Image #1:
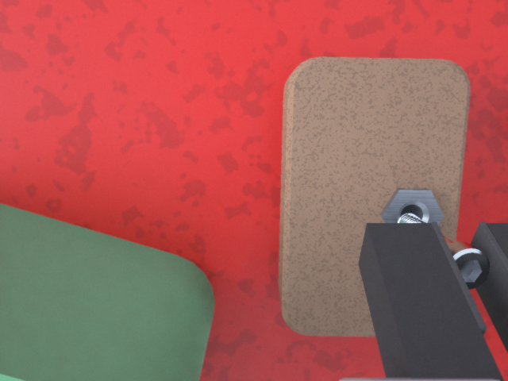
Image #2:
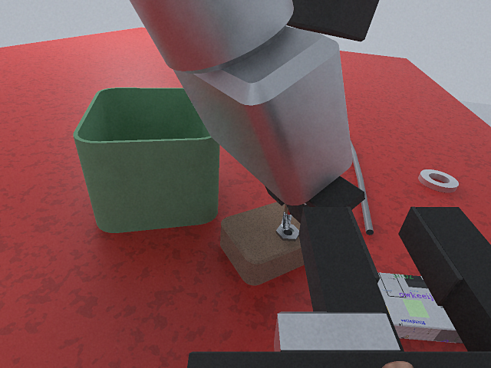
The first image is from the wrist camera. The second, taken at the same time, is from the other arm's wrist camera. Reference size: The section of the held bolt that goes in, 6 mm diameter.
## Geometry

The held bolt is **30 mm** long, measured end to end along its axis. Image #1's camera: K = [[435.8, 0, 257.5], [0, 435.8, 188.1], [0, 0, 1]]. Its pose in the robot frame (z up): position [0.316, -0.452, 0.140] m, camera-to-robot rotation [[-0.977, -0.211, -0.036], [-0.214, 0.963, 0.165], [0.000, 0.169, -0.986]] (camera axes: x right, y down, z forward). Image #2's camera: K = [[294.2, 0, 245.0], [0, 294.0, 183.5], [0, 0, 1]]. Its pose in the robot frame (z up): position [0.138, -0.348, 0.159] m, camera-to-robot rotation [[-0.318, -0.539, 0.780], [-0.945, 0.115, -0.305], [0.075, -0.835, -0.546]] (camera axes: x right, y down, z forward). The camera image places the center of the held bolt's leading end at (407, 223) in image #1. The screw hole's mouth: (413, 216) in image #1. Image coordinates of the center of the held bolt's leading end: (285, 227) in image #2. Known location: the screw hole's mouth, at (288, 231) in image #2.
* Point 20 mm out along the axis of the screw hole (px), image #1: (444, 236)
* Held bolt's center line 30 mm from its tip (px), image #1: (469, 271)
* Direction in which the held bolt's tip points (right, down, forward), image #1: [-0.08, -0.24, 0.97]
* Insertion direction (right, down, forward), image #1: [0.00, -0.17, 0.99]
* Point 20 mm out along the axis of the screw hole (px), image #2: (292, 208)
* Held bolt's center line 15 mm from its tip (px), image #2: (288, 211)
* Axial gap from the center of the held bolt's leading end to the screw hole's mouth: 2.5 mm
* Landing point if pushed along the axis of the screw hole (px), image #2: (284, 229)
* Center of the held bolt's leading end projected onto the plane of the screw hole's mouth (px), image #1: (404, 221)

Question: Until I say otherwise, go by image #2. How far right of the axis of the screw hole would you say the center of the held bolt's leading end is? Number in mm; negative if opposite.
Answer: -2.5

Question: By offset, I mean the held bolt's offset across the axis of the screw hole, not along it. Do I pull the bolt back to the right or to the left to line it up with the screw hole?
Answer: right

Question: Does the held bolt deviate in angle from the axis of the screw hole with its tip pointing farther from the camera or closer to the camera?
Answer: Farther

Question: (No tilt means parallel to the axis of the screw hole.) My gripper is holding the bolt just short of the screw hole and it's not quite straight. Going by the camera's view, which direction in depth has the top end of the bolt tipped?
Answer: Toward the camera

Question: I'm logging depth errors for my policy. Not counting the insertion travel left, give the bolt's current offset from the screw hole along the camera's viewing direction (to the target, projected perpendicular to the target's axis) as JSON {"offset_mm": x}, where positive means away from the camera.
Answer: {"offset_mm": 0.7}

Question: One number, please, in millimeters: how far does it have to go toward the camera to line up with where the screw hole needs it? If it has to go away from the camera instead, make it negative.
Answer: +0.7 mm
